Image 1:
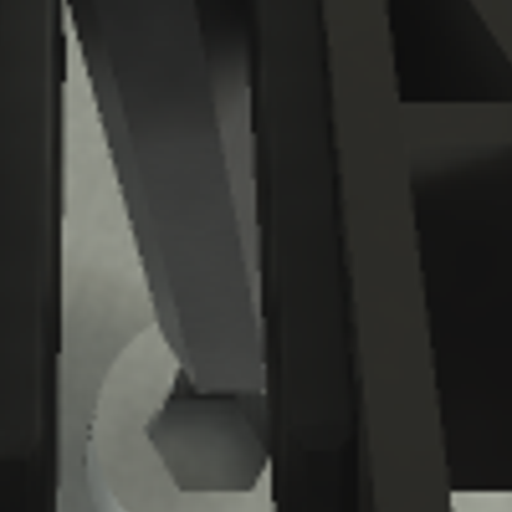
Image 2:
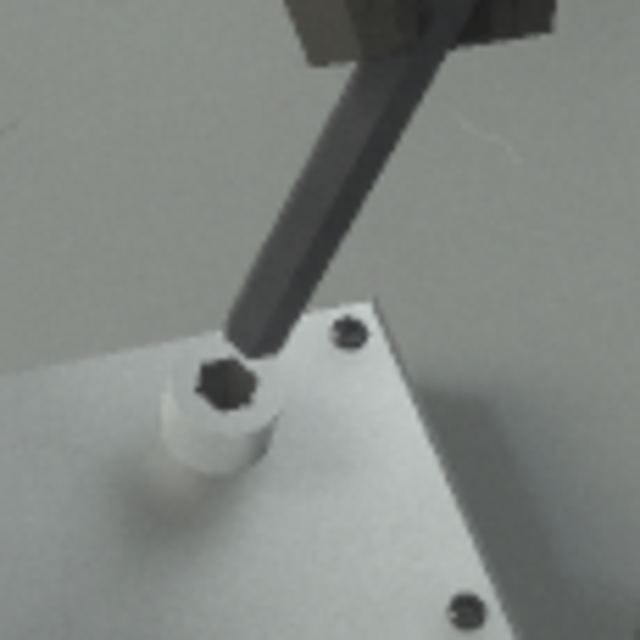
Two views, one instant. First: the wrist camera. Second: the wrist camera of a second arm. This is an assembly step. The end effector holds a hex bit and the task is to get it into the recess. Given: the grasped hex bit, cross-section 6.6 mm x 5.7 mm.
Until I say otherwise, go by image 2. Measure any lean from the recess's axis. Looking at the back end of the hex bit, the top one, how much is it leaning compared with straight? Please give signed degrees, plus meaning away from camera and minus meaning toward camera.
+2°
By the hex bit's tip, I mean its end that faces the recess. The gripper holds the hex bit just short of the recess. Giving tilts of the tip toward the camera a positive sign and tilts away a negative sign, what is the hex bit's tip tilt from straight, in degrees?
+2°
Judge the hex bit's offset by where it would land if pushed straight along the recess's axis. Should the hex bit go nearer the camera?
No
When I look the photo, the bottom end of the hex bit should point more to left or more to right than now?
right
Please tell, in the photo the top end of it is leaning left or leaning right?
right
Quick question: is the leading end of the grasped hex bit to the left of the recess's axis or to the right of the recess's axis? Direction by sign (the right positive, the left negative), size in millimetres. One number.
1
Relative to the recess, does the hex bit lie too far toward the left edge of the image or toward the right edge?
It lies too far toward the right edge.
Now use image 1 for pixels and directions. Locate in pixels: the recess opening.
(214, 428)
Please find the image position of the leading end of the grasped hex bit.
(232, 332)
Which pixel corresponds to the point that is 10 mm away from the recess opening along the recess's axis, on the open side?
(231, 386)
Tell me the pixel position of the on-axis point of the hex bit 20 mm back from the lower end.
(205, 208)
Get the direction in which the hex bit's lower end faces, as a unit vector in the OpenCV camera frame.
[0.06, 0.49, 0.87]
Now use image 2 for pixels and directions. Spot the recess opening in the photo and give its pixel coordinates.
(227, 384)
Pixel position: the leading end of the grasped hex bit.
(252, 335)
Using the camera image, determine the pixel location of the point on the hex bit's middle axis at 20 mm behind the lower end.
(316, 216)
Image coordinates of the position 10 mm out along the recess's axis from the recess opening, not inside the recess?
(241, 329)
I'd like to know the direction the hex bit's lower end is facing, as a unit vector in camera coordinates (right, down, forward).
[-0.21, 0.55, 0.81]
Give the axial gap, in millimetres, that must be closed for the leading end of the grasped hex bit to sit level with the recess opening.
12 mm
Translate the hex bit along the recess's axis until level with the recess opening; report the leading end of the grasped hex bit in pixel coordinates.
(234, 401)
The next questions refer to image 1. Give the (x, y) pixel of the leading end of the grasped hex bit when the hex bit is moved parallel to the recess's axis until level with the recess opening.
(211, 386)
